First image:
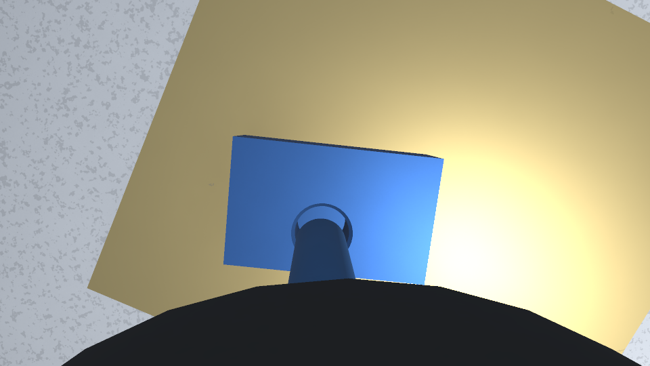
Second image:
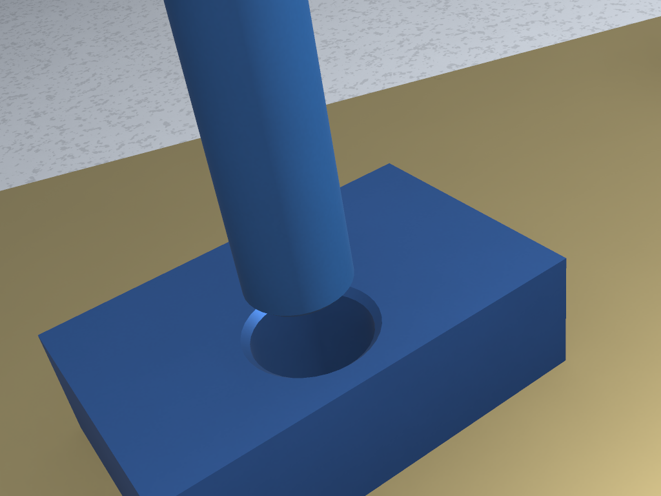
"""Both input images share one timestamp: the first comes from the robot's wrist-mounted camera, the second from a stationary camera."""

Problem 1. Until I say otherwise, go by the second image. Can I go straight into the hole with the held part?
Yes. It's lined up and straight, so push it straight in.
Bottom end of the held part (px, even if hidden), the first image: (320, 241)
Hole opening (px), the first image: (321, 233)
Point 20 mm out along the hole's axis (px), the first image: (322, 244)
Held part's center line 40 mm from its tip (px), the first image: (321, 270)
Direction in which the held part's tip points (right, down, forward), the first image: [0.00, -0.15, 0.99]
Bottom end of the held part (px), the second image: (299, 285)
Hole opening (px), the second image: (310, 327)
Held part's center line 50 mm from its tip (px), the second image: (255, 85)
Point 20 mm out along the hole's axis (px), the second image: (296, 260)
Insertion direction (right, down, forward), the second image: [0.15, 0.81, 0.56]
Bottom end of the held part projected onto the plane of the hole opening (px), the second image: (309, 330)
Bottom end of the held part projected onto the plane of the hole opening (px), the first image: (320, 234)
